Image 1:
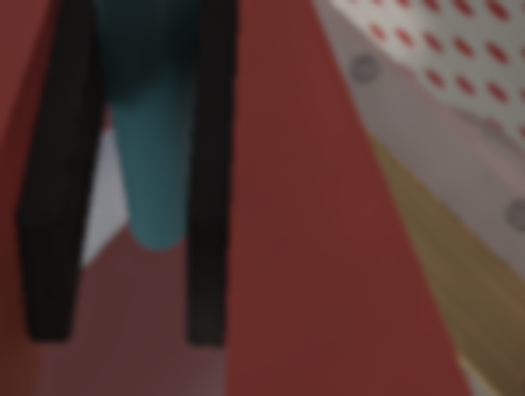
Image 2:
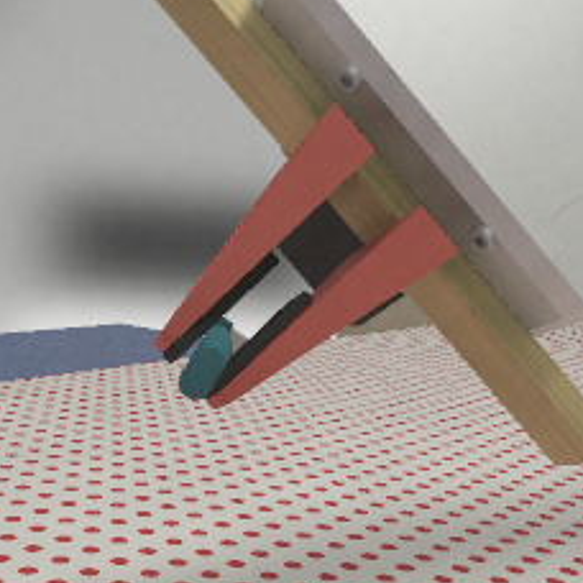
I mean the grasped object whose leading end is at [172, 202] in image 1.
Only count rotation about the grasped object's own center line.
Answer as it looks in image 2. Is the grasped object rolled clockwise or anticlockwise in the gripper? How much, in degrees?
Anticlockwise, 15 degrees
